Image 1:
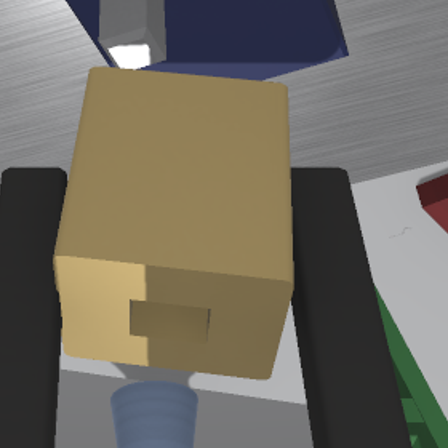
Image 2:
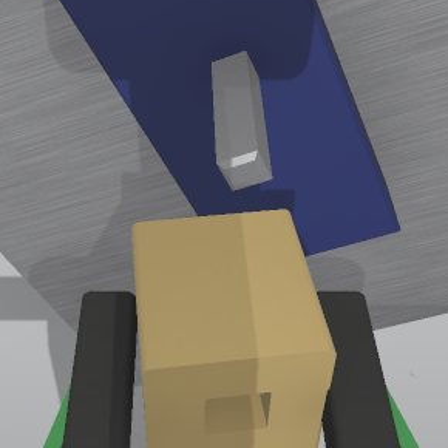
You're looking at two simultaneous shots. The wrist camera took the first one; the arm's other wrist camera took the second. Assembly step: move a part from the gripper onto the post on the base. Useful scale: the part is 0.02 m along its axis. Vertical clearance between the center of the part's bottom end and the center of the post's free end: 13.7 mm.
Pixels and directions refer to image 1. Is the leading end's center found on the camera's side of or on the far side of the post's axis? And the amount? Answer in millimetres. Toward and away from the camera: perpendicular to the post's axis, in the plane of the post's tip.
camera's side, 3 mm
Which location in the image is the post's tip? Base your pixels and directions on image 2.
[245, 175]
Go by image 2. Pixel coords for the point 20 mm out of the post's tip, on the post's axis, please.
[256, 293]
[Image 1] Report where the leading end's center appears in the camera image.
[184, 131]
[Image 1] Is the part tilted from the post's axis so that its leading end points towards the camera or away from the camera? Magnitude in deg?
towards, 2.5°
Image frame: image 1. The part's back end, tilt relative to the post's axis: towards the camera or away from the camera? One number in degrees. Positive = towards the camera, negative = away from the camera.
-2.5
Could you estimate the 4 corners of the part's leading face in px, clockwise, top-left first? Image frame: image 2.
[130, 220], [290, 206], [278, 307], [137, 322]
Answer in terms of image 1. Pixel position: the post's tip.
[133, 55]
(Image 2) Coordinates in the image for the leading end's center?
[210, 267]
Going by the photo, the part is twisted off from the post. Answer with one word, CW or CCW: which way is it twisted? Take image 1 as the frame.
CW
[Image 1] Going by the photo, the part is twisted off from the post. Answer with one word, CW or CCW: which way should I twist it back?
CCW
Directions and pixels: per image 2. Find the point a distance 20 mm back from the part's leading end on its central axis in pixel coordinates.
[236, 412]
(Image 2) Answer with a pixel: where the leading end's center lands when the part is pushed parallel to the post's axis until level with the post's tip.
[207, 190]
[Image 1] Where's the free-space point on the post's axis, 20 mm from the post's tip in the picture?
[133, 201]
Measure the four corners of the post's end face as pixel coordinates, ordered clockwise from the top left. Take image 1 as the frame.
[107, 49], [142, 38], [157, 62], [123, 72]
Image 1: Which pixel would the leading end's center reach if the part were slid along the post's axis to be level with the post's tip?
[178, 37]
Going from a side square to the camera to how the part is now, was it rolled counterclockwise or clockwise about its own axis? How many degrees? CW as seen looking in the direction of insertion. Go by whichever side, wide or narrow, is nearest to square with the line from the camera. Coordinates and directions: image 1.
counterclockwise, 0.5°
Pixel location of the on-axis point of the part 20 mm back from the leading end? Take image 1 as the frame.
[168, 320]
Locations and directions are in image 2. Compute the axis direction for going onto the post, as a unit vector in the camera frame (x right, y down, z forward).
[0.00, -0.61, 0.79]
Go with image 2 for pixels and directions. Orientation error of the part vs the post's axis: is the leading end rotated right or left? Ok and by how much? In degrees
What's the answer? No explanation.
left, 6.9°
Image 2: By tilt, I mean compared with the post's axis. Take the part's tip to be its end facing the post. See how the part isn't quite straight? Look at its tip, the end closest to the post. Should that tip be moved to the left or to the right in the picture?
Right
